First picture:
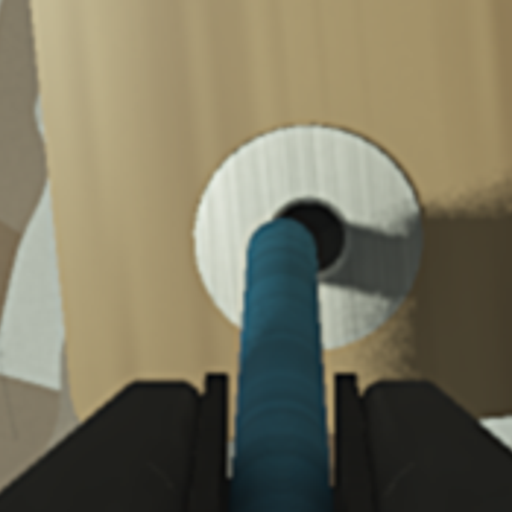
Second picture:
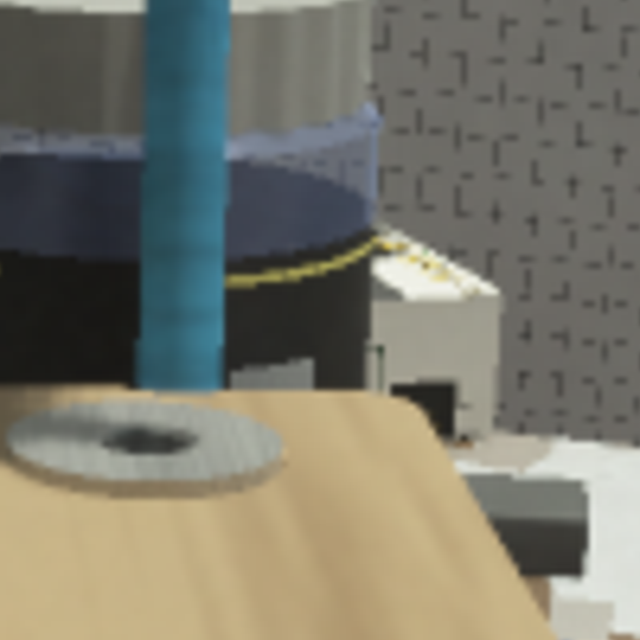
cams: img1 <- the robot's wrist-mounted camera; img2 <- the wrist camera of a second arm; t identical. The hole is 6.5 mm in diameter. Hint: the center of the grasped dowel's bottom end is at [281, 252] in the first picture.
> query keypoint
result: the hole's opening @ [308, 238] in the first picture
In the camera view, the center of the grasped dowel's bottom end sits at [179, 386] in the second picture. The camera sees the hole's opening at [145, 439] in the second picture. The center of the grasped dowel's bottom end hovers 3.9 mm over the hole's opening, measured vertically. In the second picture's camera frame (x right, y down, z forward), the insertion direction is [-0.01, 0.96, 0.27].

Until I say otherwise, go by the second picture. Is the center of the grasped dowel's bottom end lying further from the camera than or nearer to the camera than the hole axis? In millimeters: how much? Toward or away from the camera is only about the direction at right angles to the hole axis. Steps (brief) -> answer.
Tip at [179, 386], hole at [145, 439]
Gap along the axis ≈ 3.9 mm
Pushed straight in, it lands at [177, 438]
Its miss has a component of 2.1 px further from the camera
Scale that way ≈ 4.0 px/mm
Offset = 2.1 / 4.0 = 0.5 mm
Answer: 0.5 mm further
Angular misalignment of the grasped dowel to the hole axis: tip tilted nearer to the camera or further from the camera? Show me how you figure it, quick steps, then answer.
If it were straight, the grasped dowel would be seen about 74° from end-on
It's seen about 79° from end-on
Its rear end leans 79 - 74 = 5° further from the camera, so its tip points nearer to the camera
Answer: Nearer
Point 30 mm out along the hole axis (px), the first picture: [310, 309]
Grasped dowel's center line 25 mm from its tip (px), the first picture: [281, 343]
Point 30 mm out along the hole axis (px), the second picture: [157, 27]
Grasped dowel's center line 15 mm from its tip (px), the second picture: [184, 179]
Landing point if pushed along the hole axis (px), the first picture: [281, 244]
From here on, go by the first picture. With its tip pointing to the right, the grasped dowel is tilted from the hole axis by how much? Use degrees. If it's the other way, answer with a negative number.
-1
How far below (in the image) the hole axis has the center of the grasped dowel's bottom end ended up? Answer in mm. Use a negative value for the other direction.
0.5
